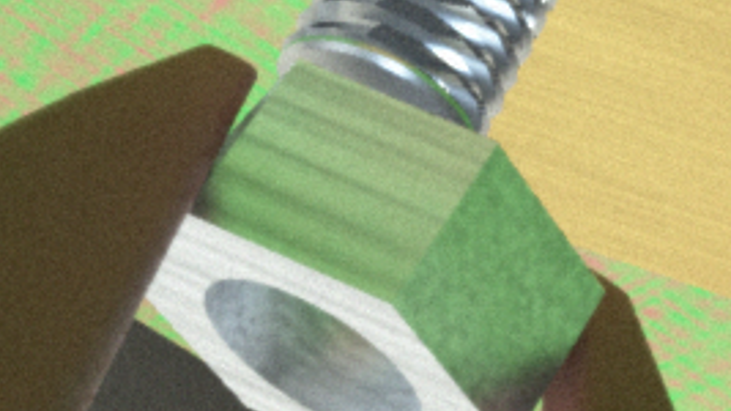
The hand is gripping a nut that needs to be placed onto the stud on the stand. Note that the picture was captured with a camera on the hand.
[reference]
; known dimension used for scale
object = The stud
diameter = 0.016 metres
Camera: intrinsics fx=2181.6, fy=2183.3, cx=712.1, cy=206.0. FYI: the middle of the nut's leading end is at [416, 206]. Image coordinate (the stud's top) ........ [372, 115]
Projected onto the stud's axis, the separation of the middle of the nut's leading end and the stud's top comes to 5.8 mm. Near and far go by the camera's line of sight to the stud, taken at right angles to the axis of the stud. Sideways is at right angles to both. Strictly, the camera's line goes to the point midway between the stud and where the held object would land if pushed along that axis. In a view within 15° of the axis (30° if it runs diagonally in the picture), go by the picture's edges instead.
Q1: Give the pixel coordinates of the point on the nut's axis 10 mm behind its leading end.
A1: [341, 318]
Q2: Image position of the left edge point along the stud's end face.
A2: [281, 66]
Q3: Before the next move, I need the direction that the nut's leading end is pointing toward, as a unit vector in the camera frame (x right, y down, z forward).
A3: [0.44, -0.75, 0.50]
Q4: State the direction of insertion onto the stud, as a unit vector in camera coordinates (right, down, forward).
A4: [0.36, -0.80, 0.49]
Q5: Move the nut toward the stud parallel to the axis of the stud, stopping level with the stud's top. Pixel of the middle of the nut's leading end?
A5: [451, 140]
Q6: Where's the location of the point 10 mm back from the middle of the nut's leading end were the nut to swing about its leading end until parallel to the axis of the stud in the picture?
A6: [353, 325]
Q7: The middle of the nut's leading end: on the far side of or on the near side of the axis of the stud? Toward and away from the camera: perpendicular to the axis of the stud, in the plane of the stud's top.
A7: Near side
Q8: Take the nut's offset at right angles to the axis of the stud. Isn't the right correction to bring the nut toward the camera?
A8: No
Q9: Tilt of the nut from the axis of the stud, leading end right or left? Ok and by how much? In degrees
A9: 5 deg right
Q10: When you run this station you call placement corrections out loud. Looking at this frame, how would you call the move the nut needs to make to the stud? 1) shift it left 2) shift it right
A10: 1
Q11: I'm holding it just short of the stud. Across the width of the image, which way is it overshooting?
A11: To the right.
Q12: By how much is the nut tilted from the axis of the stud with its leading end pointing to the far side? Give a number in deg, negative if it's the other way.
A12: 0
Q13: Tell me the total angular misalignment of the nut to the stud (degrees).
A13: 5
